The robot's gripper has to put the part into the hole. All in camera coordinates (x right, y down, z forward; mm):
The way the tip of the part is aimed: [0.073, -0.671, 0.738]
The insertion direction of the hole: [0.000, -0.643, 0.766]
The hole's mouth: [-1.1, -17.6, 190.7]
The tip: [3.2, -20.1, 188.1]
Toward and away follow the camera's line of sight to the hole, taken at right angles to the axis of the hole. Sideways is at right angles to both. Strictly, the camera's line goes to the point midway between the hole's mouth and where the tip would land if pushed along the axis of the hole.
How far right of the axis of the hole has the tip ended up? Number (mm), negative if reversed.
4.4
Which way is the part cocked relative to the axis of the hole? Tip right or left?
Right
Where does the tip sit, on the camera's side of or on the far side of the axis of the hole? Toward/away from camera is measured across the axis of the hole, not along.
Camera's side
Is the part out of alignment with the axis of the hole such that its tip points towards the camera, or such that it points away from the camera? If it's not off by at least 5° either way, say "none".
none
